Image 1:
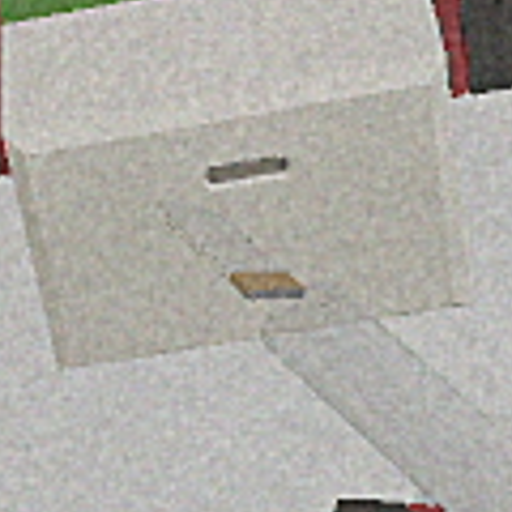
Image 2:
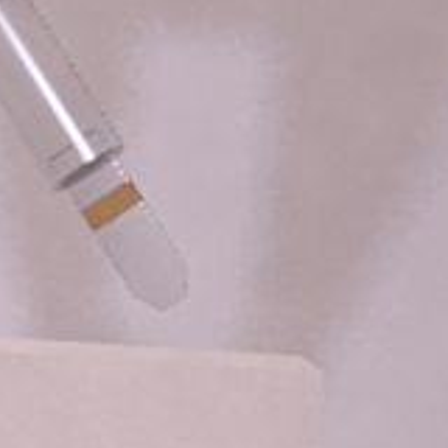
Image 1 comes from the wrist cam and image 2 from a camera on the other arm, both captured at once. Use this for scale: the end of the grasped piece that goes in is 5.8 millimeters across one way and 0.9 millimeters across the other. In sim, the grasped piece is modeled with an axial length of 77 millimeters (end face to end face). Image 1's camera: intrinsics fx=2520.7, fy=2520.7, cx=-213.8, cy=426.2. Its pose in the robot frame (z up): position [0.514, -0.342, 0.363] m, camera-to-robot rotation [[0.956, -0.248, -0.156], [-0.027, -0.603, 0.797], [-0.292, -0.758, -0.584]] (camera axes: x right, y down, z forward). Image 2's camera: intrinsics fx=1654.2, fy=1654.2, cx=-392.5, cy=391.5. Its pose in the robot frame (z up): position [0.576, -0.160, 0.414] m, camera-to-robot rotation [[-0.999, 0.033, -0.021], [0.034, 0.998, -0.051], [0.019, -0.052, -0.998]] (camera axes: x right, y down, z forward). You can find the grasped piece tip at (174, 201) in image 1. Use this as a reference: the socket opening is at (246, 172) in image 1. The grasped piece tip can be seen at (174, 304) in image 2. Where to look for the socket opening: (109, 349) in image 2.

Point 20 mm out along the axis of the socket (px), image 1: (267, 321)
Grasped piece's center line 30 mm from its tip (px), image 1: (425, 427)
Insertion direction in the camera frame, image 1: [0.07, -0.62, 0.78]
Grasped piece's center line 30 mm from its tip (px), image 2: (18, 59)
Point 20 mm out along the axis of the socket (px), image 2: (119, 151)
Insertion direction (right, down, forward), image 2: [-0.07, 1.00, -0.05]
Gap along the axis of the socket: 5 mm
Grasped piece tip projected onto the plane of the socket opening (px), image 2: (172, 351)
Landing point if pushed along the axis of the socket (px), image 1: (171, 168)

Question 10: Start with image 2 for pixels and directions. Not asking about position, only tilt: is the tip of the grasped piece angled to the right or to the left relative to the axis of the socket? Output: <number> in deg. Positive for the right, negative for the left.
33

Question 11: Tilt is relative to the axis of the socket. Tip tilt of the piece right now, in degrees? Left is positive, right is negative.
-33°

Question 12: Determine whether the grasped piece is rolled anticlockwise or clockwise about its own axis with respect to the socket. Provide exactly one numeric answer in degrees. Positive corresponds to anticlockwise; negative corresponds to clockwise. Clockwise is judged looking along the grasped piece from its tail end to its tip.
-33

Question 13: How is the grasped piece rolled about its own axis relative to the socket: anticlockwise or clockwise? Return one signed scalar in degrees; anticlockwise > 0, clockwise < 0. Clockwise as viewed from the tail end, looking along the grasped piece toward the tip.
-33

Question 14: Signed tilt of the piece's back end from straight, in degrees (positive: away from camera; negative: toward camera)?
+2°

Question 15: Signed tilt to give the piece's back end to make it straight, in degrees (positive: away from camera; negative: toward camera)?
-2°
